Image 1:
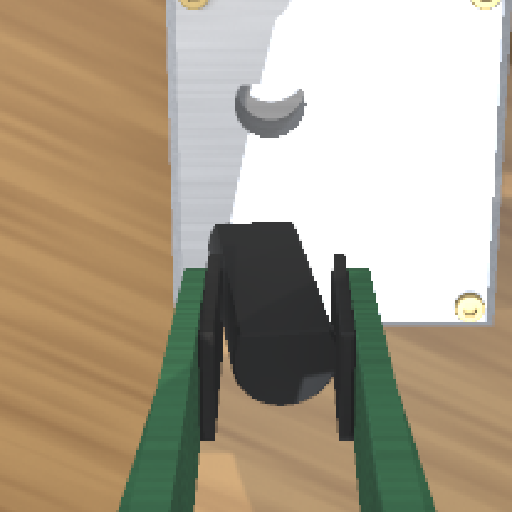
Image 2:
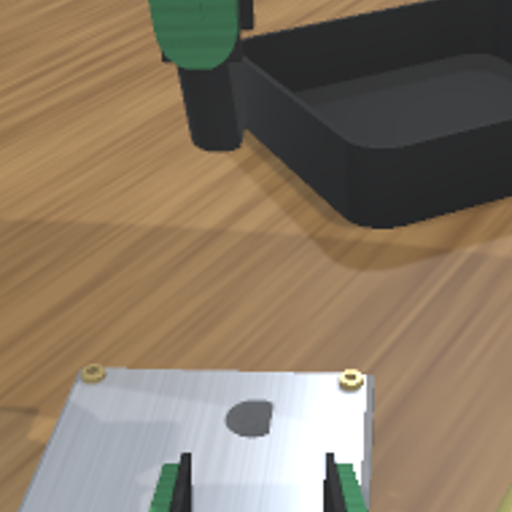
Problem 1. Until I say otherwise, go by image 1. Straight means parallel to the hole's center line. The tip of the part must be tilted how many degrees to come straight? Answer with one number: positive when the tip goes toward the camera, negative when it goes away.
-3°

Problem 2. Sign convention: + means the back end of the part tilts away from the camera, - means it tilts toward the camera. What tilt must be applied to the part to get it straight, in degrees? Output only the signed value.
-3

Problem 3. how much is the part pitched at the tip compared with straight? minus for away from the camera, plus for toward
+3°

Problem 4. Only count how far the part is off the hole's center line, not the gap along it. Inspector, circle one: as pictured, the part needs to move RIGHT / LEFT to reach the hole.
Right

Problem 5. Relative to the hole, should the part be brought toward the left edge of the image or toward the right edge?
It should be brought toward the right edge.

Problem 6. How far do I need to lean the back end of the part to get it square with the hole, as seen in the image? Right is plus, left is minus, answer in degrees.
-8°

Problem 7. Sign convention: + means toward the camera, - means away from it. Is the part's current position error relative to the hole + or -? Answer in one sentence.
The error is -.
